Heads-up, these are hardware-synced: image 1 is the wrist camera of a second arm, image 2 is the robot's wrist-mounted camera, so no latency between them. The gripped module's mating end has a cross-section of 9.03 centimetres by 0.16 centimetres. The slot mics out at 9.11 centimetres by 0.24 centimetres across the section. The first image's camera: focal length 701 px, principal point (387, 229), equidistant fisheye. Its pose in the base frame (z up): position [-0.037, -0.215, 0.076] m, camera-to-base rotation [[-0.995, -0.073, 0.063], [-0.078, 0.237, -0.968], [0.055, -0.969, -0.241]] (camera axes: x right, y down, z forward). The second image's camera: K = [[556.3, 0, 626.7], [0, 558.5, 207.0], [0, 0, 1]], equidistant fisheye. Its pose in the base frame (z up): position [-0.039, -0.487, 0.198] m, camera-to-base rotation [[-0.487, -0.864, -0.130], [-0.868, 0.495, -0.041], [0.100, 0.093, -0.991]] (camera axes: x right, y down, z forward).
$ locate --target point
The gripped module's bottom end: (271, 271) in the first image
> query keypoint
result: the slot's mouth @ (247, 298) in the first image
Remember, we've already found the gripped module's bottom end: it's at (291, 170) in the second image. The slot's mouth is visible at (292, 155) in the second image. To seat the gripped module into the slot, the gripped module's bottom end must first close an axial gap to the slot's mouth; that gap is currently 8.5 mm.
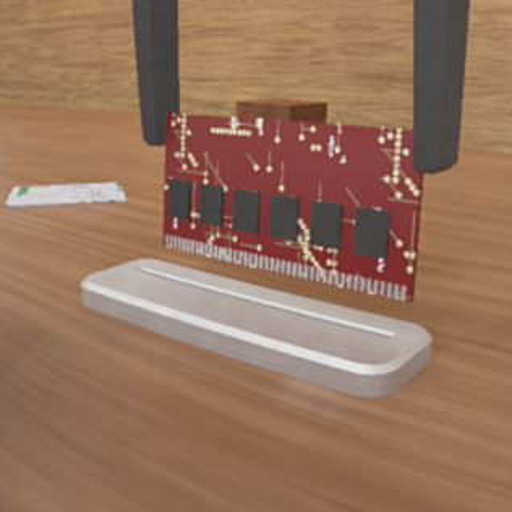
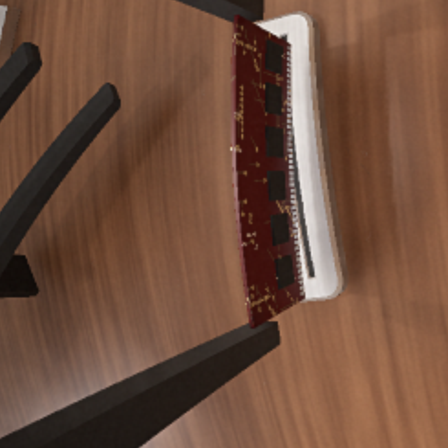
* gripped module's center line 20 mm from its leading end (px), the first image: (274, 200)
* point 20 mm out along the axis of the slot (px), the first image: (247, 230)
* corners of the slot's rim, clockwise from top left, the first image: (137, 270), (143, 268), (387, 332), (382, 335)
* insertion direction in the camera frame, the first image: [-0.06, 0.97, 0.24]
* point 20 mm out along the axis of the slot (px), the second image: (265, 156)
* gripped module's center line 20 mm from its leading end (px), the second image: (267, 170)
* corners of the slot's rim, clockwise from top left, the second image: (280, 39), (286, 38), (313, 273), (308, 274)
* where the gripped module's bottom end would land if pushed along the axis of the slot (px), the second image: (302, 170)
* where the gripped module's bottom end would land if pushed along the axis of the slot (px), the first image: (270, 299)

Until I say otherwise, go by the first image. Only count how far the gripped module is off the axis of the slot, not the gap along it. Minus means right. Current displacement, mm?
-6.8 mm

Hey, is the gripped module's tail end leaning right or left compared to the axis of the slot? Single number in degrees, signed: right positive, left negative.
+2

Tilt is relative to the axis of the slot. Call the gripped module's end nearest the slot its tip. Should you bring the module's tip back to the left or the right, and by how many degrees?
The right, 2°

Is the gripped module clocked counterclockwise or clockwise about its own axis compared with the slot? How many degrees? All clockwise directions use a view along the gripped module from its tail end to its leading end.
clockwise, 4 degrees

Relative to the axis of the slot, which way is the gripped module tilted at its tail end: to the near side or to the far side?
far side
